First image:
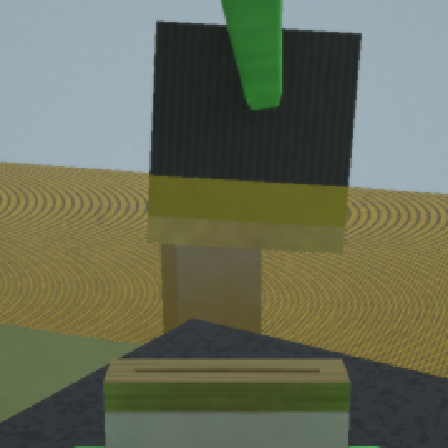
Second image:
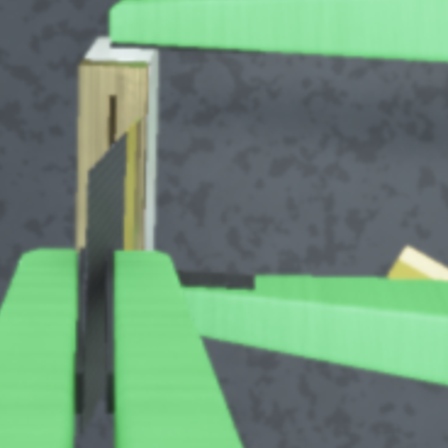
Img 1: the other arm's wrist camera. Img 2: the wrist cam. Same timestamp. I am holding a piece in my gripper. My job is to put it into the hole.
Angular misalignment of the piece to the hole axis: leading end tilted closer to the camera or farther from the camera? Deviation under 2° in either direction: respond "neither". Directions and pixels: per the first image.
closer

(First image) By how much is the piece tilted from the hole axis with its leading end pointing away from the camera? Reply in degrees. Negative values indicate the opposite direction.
-5

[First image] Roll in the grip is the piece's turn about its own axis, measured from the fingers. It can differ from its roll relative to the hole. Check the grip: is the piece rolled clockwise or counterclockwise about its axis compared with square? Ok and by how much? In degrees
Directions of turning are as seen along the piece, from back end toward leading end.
clockwise, 1°

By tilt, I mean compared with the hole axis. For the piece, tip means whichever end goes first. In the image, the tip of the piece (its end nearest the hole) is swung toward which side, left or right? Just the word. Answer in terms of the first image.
left

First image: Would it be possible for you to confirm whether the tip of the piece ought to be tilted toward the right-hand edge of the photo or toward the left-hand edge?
It ought to be tilted toward the right-hand edge.

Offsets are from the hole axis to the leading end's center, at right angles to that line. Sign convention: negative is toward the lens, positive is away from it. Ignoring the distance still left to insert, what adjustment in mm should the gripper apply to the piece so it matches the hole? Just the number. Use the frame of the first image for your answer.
6.2

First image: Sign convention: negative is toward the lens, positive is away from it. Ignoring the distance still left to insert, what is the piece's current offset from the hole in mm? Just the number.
-6.2

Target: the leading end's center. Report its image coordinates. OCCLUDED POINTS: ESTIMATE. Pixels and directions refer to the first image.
(245, 248)

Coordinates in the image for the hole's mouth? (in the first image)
(226, 370)

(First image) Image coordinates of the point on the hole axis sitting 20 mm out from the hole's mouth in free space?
(226, 251)

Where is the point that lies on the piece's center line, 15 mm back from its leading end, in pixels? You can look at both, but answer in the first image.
(251, 146)

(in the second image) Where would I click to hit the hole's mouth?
(110, 191)

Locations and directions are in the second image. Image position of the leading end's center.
(136, 224)

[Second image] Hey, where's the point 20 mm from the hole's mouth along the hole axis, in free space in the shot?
(92, 236)

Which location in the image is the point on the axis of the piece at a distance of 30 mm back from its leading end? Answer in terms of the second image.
(88, 298)

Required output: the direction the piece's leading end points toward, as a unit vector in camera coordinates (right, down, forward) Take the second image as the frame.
[0.20, -0.09, 0.98]

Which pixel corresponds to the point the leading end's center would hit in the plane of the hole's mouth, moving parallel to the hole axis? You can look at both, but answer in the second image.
(150, 176)

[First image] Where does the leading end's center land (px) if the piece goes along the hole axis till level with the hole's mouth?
(244, 385)

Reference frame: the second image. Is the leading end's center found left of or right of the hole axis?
right
